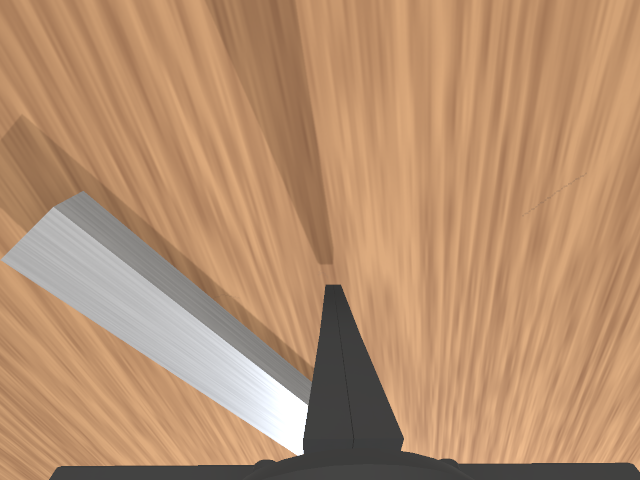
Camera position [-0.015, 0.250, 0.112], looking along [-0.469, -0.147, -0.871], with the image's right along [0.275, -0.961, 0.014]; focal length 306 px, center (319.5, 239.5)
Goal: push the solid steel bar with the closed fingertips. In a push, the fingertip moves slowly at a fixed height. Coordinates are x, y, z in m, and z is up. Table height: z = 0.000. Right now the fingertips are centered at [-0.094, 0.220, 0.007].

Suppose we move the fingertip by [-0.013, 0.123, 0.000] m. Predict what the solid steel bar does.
It slides, and turns counterclockwise by about 20° (seen from above).
